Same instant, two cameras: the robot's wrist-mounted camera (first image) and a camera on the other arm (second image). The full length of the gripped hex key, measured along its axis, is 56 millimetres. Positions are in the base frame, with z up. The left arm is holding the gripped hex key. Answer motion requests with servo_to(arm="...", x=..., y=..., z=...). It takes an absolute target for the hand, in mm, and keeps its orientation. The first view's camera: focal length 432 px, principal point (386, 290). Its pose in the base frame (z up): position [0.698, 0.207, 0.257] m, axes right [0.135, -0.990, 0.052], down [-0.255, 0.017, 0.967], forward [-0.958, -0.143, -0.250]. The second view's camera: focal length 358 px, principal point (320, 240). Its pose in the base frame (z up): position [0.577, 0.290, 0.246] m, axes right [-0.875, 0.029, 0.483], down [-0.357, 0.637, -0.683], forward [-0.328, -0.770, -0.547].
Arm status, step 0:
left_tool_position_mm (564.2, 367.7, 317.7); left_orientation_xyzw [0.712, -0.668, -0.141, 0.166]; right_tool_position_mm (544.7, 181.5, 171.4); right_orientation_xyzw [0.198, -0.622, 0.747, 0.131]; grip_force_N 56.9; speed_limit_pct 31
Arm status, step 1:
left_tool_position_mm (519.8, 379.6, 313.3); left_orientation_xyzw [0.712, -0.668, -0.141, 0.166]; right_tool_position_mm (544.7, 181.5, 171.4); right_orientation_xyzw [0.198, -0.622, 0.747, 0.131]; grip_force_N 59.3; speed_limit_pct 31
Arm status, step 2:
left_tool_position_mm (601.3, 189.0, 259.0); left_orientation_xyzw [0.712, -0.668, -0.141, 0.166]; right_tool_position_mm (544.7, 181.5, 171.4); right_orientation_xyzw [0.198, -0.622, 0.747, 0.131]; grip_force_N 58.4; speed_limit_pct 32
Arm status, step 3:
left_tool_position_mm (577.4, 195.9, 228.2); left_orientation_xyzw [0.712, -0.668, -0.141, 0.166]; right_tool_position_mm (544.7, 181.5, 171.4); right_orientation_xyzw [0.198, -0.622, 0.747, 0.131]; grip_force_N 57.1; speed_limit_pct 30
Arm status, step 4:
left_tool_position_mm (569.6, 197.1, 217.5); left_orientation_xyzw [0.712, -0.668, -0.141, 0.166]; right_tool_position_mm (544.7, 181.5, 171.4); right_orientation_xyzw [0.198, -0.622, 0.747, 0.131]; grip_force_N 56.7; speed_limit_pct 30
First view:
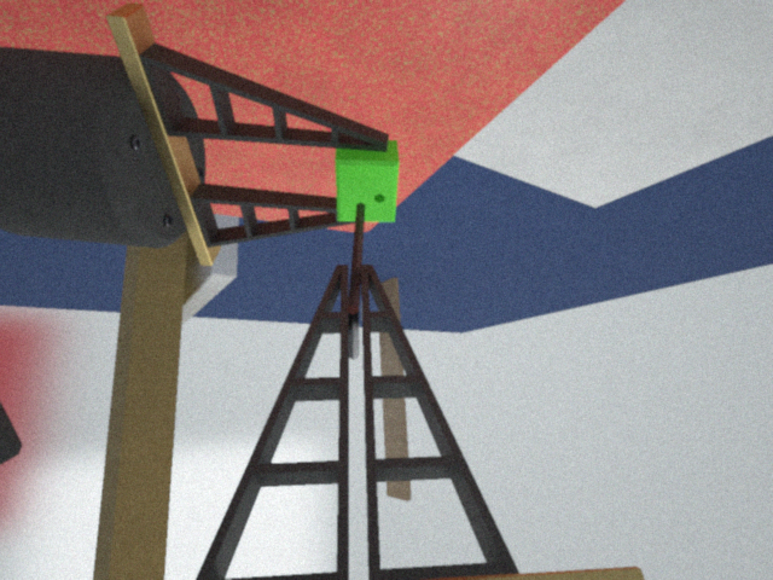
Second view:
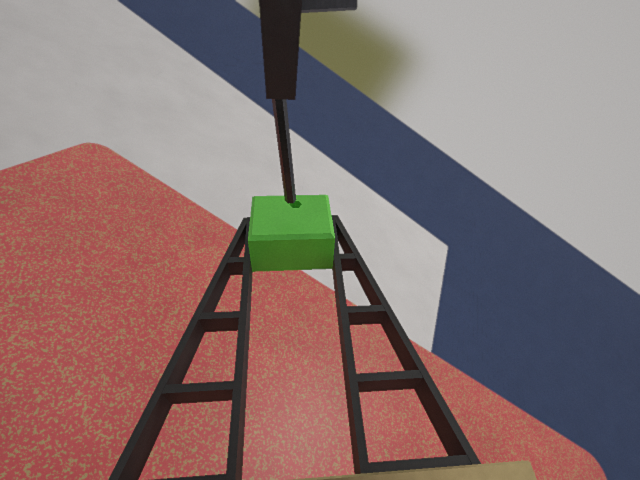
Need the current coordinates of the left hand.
(569.6, 197.1, 217.5)
